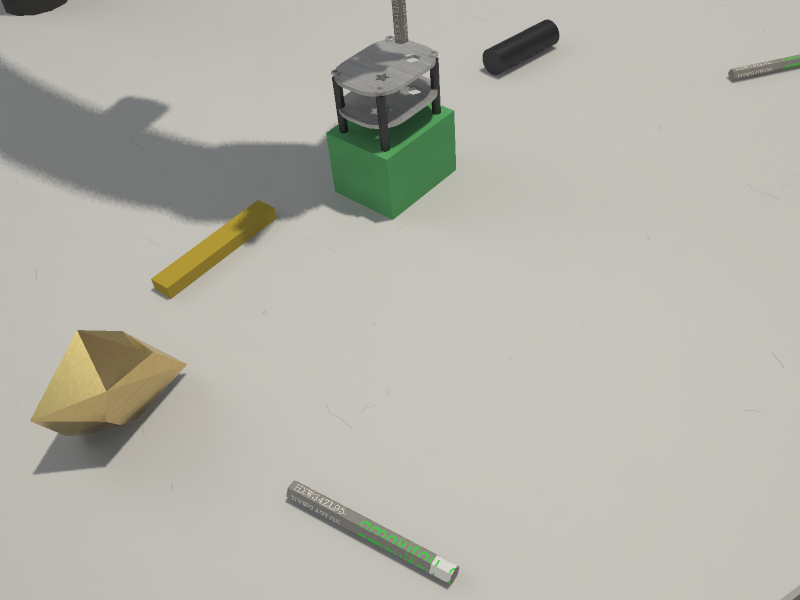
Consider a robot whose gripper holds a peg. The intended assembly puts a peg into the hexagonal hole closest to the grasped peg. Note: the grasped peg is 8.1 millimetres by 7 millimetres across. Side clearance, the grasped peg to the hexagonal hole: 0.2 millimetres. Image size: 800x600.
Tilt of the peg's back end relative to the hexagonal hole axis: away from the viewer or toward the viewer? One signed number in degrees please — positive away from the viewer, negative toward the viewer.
0
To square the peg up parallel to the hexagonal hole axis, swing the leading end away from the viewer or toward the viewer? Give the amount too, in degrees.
0 deg
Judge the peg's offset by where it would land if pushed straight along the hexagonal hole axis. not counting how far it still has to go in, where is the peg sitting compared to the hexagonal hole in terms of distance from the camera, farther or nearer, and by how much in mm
farther, 2.7 mm
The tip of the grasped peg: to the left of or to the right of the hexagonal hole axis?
left
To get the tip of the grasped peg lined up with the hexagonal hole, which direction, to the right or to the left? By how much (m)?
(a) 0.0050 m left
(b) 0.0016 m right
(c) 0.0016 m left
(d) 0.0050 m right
d
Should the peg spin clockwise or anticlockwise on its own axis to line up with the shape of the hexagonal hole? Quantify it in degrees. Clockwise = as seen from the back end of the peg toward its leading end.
Can't tell exactly from this view: somewhere between 27 deg clockwise and 4 deg anticlockwise. I'd look again from closer, or from another side.
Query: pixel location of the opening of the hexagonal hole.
(412,57)
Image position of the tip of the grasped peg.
(401,40)
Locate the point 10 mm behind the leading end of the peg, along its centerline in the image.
(400,22)
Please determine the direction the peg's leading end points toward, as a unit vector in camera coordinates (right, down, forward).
[0.07, 0.71, 0.70]
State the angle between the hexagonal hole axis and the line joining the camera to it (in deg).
61
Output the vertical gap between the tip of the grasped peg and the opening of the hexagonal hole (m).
0.0090
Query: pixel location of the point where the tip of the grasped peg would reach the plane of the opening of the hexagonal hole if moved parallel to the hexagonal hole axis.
(402,56)
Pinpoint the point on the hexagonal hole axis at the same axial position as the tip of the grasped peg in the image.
(411,42)
